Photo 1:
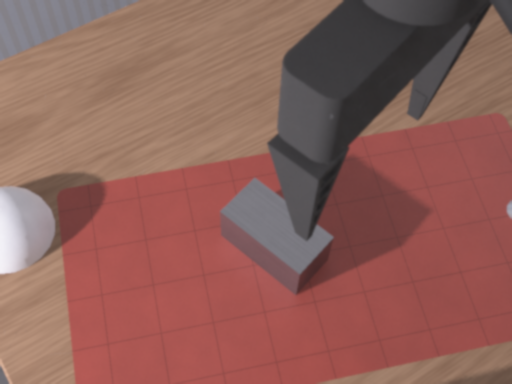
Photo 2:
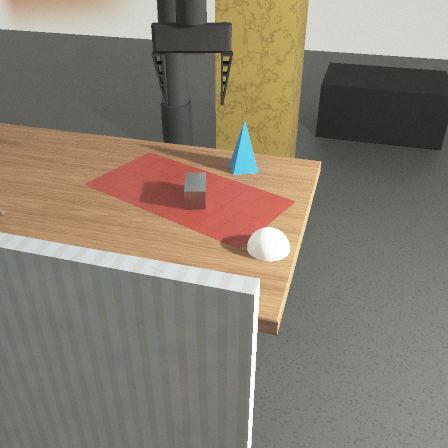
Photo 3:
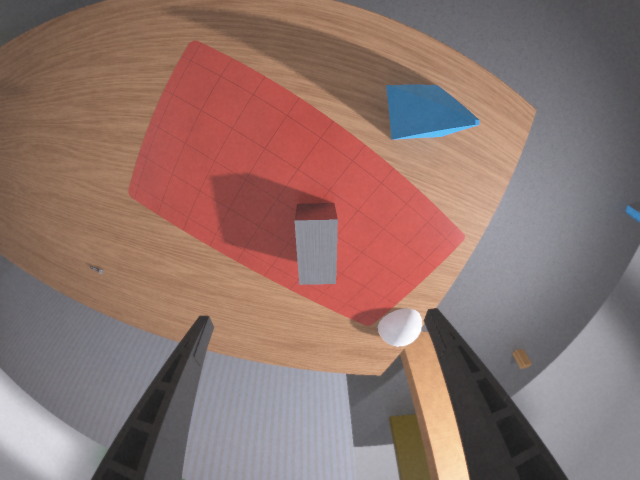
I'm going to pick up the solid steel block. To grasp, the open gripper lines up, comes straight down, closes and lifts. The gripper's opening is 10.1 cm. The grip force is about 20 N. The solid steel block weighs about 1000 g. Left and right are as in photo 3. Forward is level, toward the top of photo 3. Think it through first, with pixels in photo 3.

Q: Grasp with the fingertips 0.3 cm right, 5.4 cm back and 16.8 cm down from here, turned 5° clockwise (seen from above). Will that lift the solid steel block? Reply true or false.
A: Open fingertips: (273, 235) and (362, 239)
Their height above the table: 0.9 cm
Way in: clear.
The fingers overlap it by 3.1 cm from their tips.
Width at the pads: 4.0 cm
Once gripped, the pads press on it head-on.
Weight: about 1000 g
Center of mass: (316, 244), 0.3 cm horizontally from the middle of where it's gripped
The pads can hold that.
Answer: true
